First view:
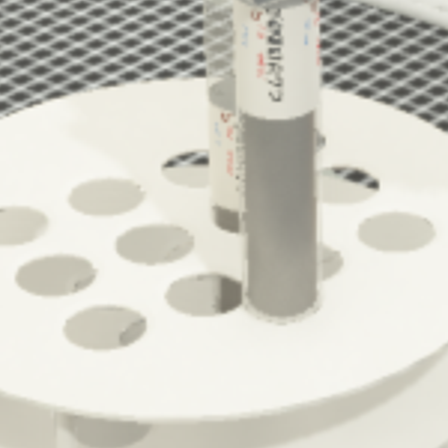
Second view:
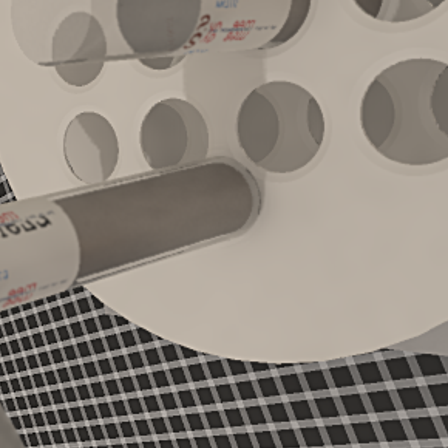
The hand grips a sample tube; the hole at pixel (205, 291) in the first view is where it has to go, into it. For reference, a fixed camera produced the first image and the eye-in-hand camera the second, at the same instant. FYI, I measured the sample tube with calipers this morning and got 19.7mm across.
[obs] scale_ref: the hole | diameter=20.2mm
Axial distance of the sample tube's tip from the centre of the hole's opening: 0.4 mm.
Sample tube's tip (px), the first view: (283, 302)
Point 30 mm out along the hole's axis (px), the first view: (201, 185)
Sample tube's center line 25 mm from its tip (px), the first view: (281, 215)
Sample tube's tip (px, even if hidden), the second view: (224, 196)
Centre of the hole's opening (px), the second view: (170, 139)
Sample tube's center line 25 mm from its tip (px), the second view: (152, 216)
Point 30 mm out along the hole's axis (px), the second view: (84, 153)
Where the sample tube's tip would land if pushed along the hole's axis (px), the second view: (225, 196)
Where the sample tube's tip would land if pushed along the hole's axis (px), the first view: (283, 303)

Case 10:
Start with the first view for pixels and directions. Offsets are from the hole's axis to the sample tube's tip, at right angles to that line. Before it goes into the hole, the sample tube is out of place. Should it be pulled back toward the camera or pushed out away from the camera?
Pushed out

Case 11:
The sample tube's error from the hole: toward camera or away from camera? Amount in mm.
Toward camera, 7 mm.

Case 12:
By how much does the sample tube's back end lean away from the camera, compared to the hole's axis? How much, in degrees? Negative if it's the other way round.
-2

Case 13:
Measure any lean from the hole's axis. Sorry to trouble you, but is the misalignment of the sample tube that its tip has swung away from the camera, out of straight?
Yes
